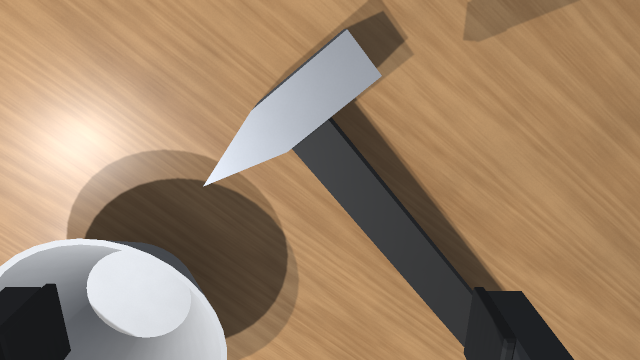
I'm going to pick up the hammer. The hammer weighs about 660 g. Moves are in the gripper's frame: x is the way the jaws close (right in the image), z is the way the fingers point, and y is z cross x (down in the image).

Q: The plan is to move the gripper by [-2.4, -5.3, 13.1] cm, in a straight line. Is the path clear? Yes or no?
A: Yes

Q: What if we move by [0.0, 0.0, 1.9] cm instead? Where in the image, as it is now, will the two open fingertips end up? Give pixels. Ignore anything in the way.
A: [108, 267] and [442, 269]

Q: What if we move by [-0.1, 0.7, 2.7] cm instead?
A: [120, 275] and [427, 278]

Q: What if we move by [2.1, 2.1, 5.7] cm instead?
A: [227, 262] and [464, 264]

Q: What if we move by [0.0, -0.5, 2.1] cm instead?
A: [108, 247] and [442, 250]
